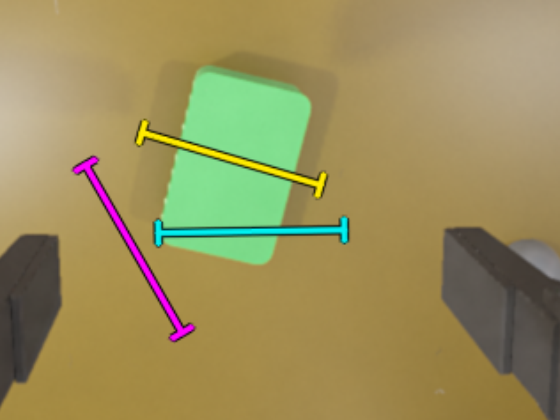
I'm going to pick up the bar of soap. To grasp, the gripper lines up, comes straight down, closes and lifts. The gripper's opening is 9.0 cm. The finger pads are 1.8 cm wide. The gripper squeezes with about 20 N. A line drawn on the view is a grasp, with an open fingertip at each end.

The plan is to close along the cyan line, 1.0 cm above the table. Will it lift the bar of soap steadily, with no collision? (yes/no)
yes
